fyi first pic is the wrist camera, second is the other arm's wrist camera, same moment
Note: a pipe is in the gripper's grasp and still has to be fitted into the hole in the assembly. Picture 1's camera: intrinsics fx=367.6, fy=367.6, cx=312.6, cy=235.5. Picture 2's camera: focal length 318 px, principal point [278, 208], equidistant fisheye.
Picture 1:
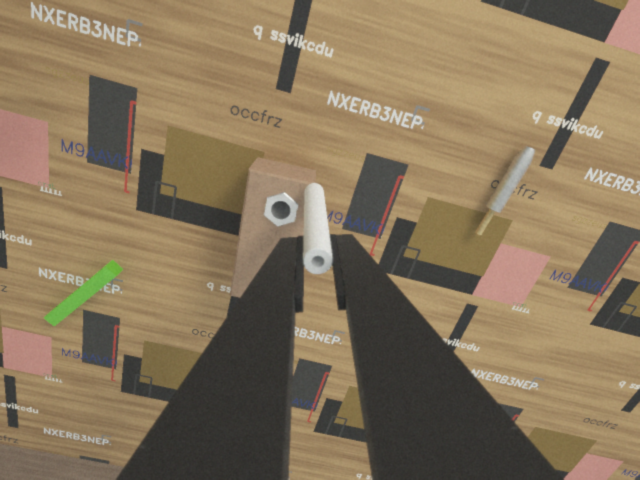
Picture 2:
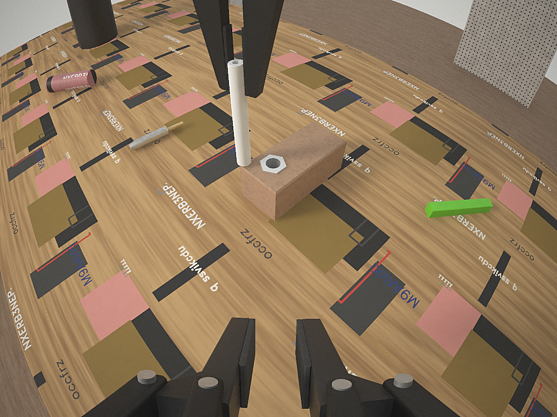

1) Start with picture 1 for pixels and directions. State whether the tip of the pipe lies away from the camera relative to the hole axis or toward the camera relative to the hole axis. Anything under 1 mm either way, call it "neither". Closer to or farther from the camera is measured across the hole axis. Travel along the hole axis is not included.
Toward
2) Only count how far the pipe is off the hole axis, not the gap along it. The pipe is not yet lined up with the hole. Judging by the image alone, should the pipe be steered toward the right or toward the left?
Toward the left
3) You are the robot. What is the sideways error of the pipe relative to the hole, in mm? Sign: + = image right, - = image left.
+16 mm
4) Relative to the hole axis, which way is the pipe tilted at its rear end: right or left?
Right
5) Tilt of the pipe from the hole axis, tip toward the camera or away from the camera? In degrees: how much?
Toward, 1°
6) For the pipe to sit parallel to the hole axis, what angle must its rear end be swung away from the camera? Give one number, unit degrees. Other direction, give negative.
-1
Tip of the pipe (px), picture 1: [314, 192]
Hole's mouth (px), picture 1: [280, 210]
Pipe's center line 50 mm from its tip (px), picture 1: [316, 230]
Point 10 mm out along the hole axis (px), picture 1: [278, 216]
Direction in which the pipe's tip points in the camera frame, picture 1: [-0.01, -0.42, 0.91]
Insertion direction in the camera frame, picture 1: [0.02, -0.40, 0.92]
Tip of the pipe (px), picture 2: [244, 161]
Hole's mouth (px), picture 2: [273, 163]
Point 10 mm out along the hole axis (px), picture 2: [273, 152]
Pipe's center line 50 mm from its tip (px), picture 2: [239, 100]
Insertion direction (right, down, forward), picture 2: [-0.03, 0.61, 0.79]
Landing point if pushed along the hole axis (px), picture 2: [244, 161]
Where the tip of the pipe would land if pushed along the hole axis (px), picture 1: [314, 192]
